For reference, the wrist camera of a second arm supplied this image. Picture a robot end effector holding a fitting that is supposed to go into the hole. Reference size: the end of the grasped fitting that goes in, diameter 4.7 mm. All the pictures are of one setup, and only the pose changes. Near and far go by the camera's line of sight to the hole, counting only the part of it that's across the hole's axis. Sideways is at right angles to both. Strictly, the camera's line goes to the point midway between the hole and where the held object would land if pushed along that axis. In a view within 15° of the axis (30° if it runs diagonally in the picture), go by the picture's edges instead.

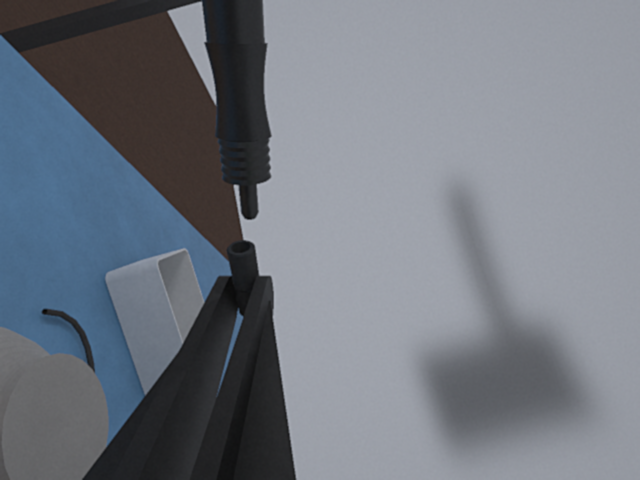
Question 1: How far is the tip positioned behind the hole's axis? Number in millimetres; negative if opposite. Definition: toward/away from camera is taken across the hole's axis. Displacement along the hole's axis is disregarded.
1.4
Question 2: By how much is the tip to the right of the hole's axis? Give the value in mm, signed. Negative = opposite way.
3.8
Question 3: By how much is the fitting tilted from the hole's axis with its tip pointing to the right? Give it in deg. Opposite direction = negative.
-4
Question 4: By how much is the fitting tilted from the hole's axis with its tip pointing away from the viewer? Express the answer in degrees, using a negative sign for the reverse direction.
-4
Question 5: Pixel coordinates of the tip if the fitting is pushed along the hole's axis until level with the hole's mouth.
(254,242)

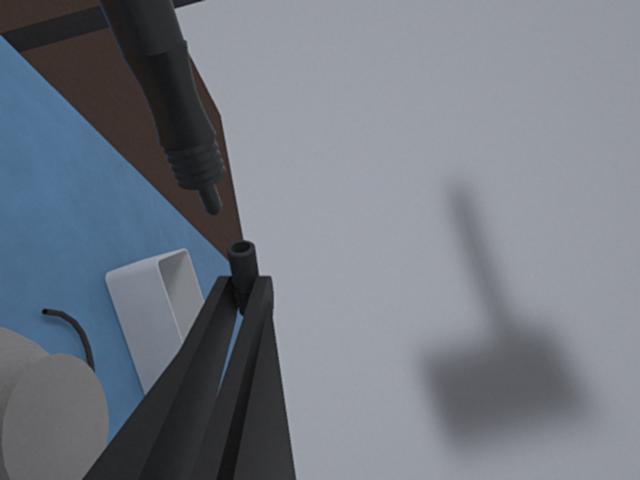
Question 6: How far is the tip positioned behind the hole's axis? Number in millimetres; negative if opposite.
5.7
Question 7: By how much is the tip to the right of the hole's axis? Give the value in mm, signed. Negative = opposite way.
-4.9
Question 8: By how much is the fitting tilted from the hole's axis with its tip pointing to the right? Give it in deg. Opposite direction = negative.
7
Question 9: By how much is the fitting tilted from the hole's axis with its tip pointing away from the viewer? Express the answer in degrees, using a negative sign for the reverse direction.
6
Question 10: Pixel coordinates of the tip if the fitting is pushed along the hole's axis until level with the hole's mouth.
(220,239)

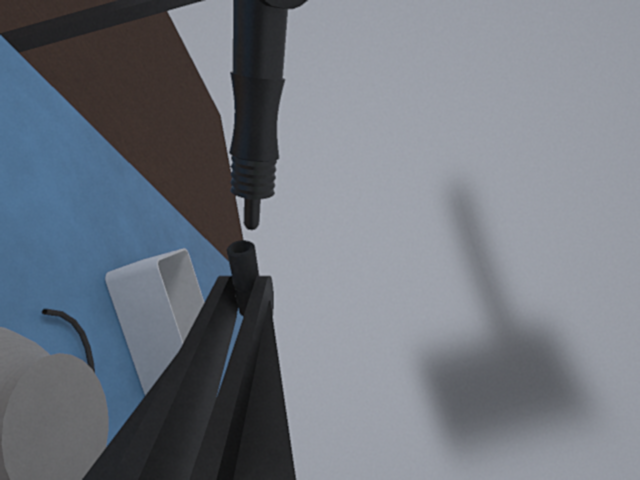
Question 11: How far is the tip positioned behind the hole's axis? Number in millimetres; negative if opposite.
8.4
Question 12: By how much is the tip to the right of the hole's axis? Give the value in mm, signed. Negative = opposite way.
3.7
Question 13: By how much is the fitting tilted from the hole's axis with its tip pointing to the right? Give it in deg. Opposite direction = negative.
-10
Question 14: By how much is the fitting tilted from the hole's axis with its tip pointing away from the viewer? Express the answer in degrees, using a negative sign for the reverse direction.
-5
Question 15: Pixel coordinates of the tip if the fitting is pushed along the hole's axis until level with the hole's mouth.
(251,229)

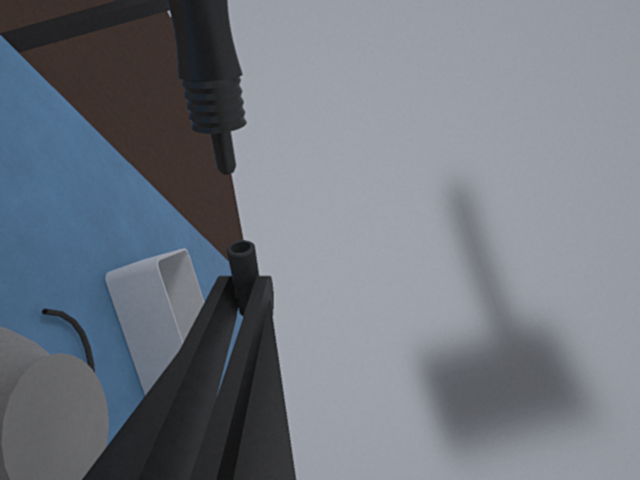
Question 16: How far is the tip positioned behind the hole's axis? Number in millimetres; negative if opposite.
0.0
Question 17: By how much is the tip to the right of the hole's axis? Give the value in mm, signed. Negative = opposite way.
0.0
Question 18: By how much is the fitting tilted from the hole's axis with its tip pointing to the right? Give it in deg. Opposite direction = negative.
0
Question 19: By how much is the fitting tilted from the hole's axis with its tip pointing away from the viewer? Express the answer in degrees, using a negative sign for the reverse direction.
0
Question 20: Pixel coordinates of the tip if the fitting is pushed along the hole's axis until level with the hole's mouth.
(240,247)

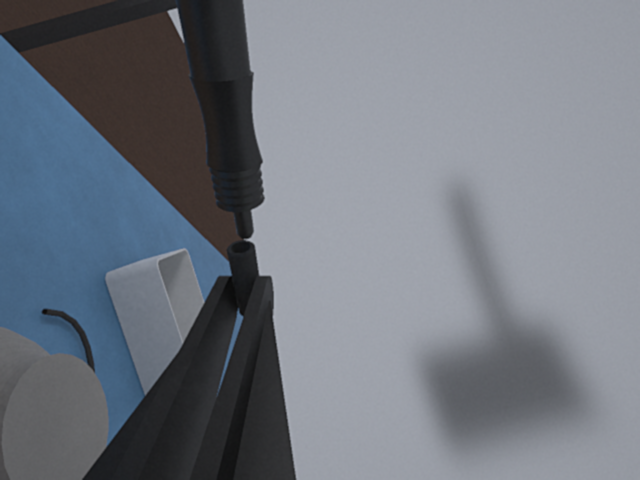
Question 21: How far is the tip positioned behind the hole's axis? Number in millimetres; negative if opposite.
0.6
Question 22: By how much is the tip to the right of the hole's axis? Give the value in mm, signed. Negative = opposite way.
1.9
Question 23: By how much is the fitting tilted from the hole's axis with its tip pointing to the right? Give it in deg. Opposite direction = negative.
0
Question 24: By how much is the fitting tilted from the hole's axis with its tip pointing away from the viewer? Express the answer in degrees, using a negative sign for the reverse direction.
2
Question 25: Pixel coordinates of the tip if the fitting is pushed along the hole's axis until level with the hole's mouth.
(247,245)

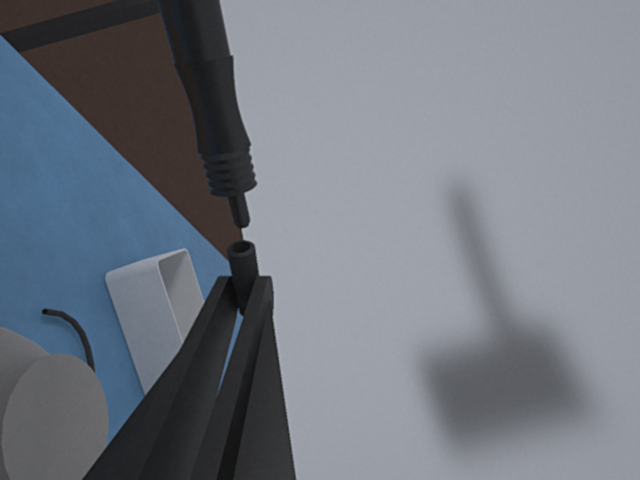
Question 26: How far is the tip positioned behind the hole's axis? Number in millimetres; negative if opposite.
2.5
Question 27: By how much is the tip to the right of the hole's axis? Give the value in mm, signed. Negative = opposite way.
1.6
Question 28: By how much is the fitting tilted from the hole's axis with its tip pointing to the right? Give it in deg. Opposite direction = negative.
4
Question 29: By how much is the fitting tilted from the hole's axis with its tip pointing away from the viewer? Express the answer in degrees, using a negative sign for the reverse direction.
-5
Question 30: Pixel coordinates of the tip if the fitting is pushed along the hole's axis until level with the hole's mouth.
(245,241)

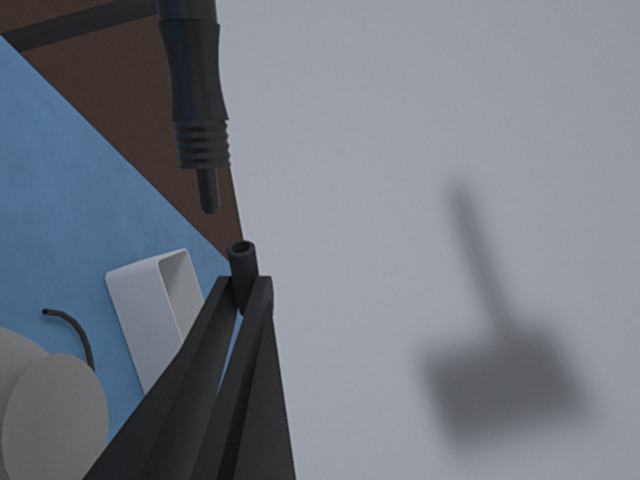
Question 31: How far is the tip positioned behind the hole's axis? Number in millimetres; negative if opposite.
-1.4
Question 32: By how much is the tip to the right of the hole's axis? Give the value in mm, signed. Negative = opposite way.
-5.7
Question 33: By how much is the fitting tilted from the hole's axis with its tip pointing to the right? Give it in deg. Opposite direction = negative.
-5
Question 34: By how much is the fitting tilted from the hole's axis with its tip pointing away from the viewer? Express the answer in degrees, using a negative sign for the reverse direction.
-17
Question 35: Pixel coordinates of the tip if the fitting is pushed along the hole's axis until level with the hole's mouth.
(220,254)

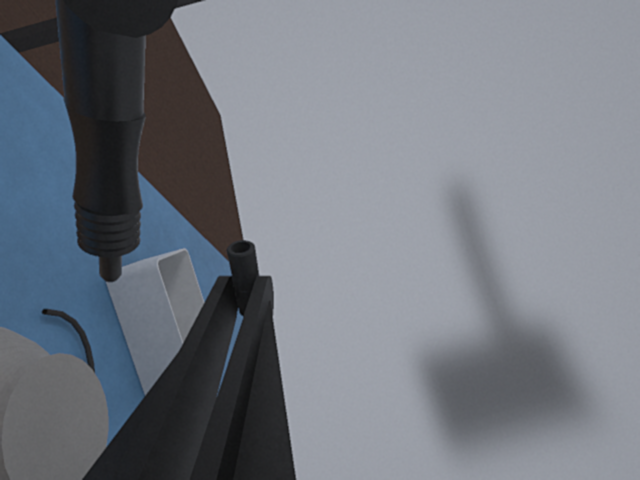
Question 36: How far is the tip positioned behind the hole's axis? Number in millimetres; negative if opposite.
-1.5
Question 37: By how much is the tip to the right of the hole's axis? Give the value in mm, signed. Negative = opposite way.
-31.7
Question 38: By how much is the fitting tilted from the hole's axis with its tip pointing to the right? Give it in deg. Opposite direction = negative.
-16
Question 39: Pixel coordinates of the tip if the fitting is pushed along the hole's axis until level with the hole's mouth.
(114,286)
